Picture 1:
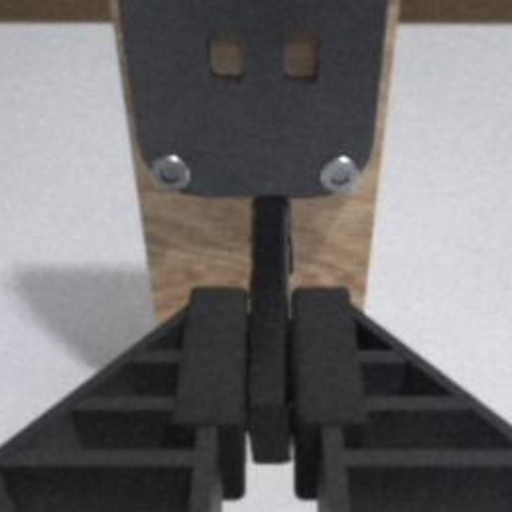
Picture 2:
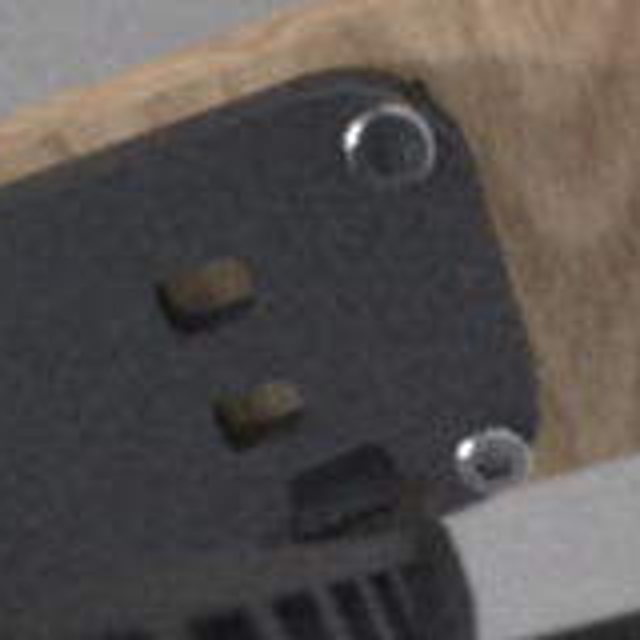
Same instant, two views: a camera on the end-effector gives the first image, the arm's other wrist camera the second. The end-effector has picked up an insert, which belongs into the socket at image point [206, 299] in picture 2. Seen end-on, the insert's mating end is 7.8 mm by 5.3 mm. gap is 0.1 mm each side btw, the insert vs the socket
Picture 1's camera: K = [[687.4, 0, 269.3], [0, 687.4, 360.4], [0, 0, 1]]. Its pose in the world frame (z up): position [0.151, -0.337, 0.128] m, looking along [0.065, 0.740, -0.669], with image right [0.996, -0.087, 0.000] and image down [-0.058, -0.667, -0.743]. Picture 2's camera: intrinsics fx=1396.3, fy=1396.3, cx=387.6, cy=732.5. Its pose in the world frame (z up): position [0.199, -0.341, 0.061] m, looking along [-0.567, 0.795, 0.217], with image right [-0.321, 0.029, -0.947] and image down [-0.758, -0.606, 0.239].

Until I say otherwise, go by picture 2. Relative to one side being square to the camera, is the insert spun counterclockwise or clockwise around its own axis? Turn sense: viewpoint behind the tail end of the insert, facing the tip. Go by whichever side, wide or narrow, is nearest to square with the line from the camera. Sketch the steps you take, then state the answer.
Across its tip, its midline runs from [293, 511] to [398, 466]
Square to the camera, that would run from [289, 499] to [401, 478]
So it's rolled about 15° counterclockwise
Final answer: counterclockwise
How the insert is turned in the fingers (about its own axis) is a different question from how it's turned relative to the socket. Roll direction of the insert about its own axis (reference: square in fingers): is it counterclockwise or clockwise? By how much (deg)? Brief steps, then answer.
Across its tip, its midline runs from [293, 511] to [398, 466]
Square in the fingers, that would run from [292, 508] to [399, 469]
So it's rolled about 3° counterclockwise
Final answer: counterclockwise, 3°
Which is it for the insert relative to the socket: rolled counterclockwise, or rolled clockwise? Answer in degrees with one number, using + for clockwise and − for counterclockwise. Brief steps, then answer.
Across its tip, its midline runs from [293, 511] to [398, 466]
Matched to the socket, that would run from [292, 508] to [399, 469]
So it's rolled about 3° counterclockwise
Final answer: -3
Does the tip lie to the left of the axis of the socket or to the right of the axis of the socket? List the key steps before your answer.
Tip at [345, 489], socket at [206, 299]
Gap along the axis ≈ 28.1 mm
Pushed straight in, it lands at [351, 299]
Its miss has a component of 144.0 px right
Scale that way ≈ 12.15 px/mm
Offset = 144.0 / 12.15 = 11.9 mm
Final answer: right
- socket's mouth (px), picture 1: [301, 59]
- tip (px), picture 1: [272, 217]
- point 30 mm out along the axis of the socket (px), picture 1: [304, 143]
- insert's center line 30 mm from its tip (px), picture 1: [269, 391]
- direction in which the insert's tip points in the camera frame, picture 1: [0.01, -0.75, 0.66]
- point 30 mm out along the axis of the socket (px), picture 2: [166, 504]
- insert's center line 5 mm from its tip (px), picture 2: [352, 528]
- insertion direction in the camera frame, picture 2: [-0.01, -0.69, 0.73]
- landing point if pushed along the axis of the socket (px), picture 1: [275, 130]
